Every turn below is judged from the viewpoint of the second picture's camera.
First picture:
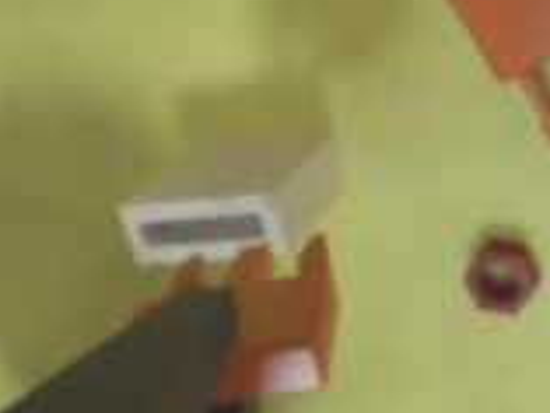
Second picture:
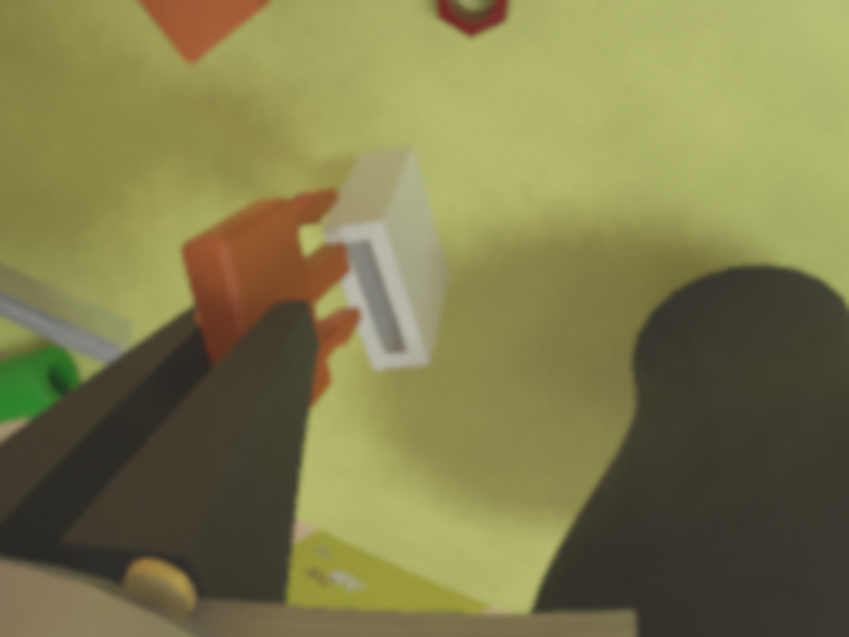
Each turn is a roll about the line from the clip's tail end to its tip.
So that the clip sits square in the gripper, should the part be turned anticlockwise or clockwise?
Clockwise
